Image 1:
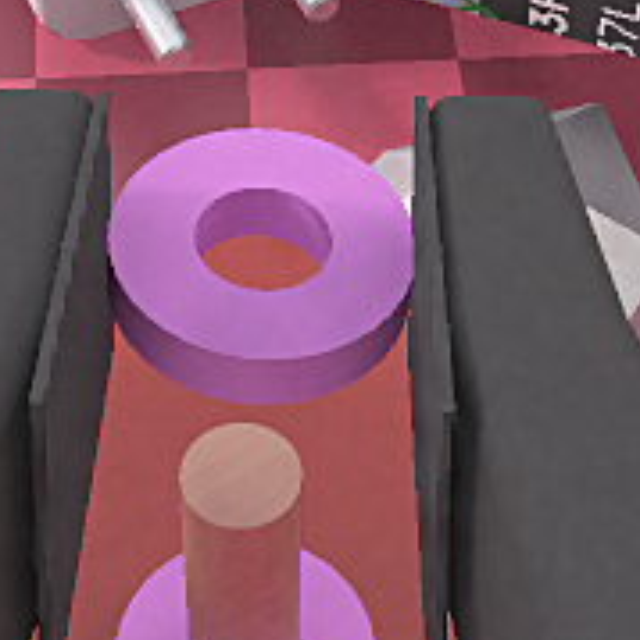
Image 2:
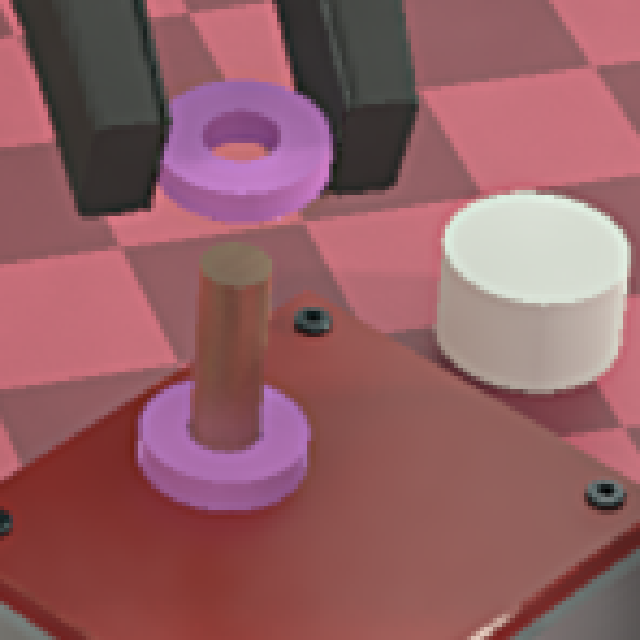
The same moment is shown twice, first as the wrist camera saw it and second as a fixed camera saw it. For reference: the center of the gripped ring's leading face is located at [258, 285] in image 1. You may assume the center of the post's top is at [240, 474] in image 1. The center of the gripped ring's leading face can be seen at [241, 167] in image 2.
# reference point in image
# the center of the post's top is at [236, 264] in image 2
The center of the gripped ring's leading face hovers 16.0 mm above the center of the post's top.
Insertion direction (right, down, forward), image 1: [0.00, 0.75, 0.67]

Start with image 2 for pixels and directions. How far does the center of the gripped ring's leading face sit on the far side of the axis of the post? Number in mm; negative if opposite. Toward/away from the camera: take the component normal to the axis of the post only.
-3.7

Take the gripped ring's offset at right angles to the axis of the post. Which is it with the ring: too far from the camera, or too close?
Too close to the camera, 3.7 mm.

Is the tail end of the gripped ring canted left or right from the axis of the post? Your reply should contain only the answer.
Left
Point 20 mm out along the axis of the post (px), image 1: [236, 290]
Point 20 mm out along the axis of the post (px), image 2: [247, 118]
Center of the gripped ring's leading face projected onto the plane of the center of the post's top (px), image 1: [260, 430]

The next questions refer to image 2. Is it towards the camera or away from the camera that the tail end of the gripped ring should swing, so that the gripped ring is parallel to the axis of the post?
Away

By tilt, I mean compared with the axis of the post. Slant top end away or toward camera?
away
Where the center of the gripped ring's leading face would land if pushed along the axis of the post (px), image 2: [232, 284]

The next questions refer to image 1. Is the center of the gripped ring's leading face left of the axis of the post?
No

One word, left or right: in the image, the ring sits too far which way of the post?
right

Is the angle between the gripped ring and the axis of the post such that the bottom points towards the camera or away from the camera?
Towards

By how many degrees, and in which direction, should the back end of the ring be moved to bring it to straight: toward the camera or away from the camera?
4°, toward the camera
